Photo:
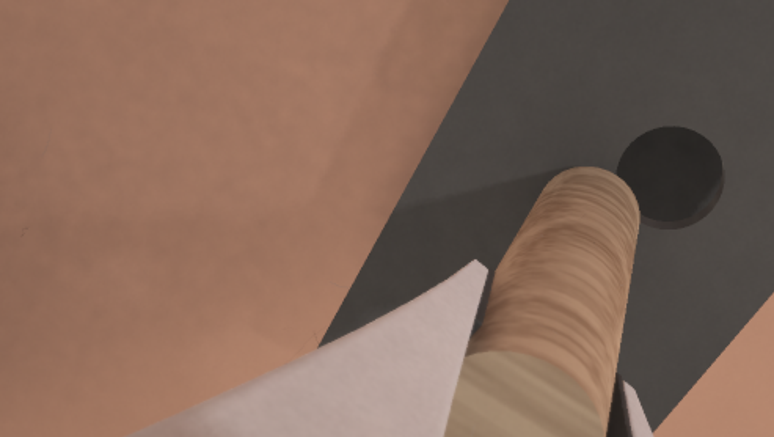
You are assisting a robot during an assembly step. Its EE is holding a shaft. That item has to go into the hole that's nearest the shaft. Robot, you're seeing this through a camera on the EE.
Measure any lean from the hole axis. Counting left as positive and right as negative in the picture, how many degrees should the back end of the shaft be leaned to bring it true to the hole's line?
-3°

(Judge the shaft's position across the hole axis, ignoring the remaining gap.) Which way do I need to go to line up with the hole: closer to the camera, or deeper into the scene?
Closer to the camera.

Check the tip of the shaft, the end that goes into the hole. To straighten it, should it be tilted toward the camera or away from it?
Toward the camera

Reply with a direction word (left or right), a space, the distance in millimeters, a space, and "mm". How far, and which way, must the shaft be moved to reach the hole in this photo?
right 17.4 mm
